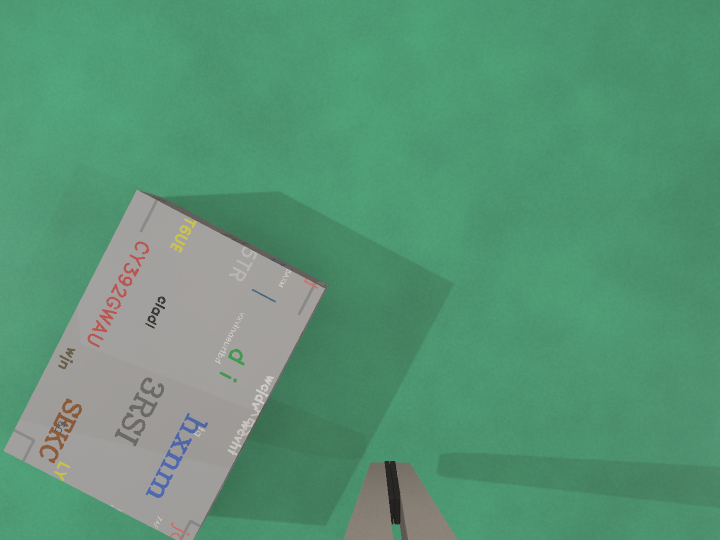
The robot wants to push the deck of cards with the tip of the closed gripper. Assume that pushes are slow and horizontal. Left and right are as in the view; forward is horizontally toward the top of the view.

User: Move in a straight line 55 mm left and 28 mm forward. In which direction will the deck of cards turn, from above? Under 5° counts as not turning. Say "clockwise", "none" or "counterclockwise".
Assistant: none

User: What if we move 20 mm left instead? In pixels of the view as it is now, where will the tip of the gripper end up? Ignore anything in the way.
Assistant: (325, 472)
